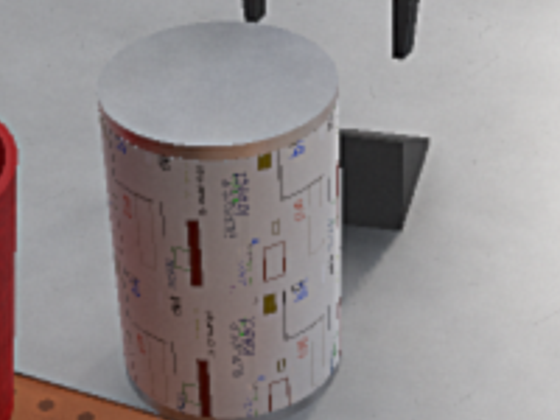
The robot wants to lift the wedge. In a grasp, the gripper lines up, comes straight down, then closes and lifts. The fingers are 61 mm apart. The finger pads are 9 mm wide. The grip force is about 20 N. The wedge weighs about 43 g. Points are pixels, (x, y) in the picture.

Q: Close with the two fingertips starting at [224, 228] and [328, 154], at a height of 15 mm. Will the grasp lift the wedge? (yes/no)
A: no
